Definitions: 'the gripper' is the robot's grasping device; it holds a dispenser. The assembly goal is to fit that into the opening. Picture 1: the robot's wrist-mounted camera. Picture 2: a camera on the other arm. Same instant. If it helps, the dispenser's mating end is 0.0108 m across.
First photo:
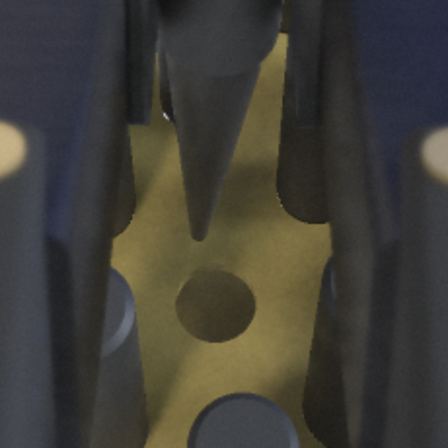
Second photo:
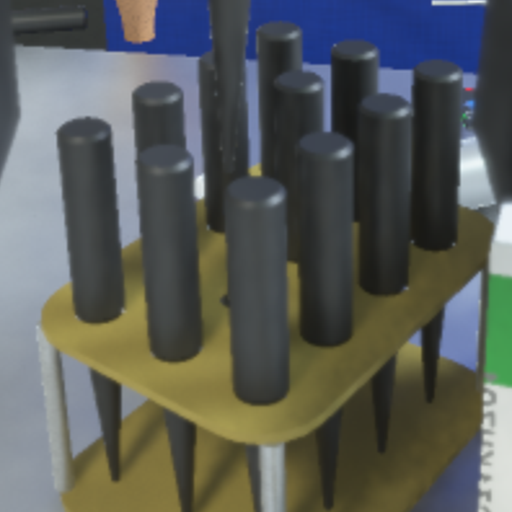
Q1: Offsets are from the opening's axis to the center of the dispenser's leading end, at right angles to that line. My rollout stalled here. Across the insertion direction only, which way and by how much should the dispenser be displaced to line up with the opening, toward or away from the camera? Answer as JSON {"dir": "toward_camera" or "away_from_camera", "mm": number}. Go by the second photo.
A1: {"dir": "away_from_camera", "mm": 4.5}
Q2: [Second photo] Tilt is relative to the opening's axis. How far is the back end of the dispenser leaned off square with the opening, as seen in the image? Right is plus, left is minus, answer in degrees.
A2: 2.5°
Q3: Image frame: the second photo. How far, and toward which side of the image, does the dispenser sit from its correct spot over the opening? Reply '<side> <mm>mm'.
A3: left 2.2mm
